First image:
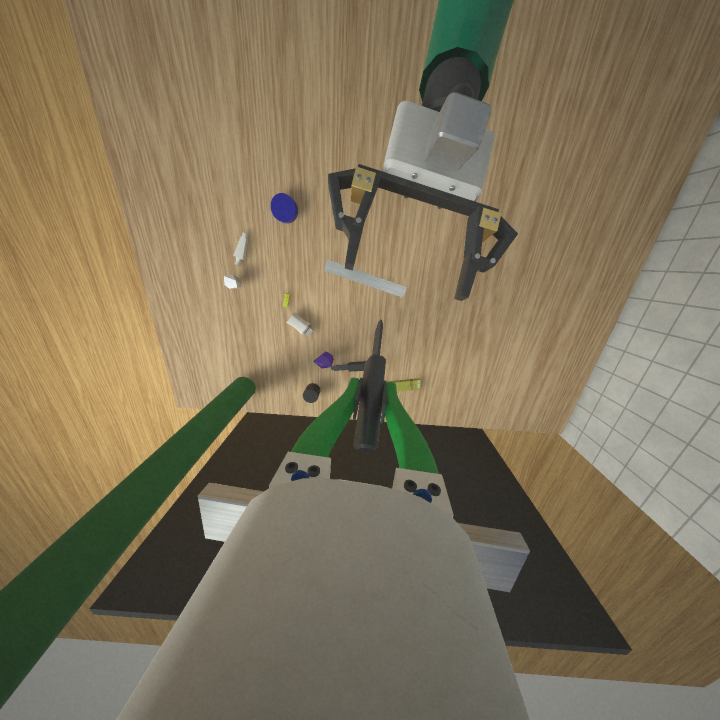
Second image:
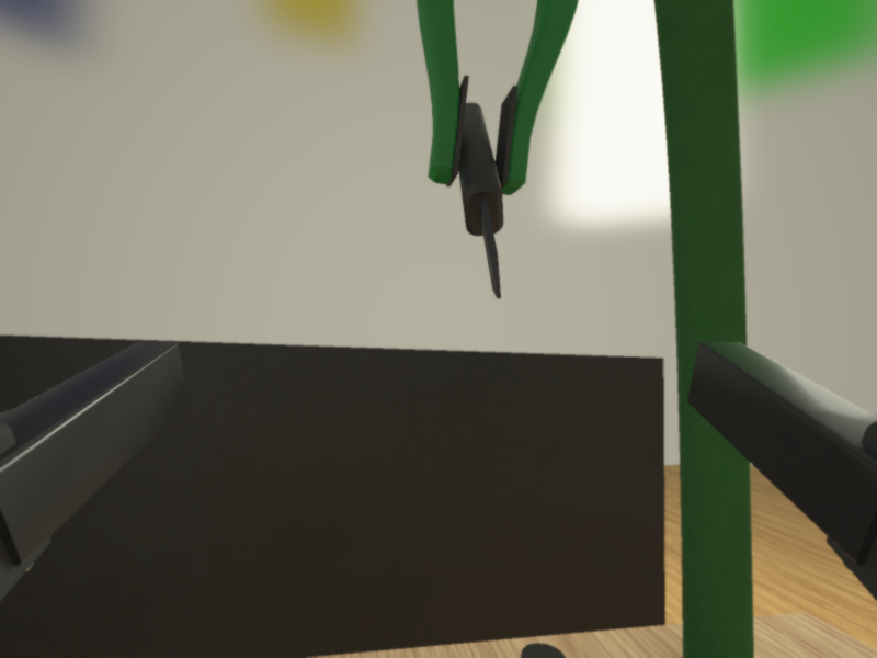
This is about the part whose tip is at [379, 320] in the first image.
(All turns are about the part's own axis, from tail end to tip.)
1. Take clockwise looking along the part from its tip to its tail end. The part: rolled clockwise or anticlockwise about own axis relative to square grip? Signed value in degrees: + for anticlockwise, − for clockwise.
19
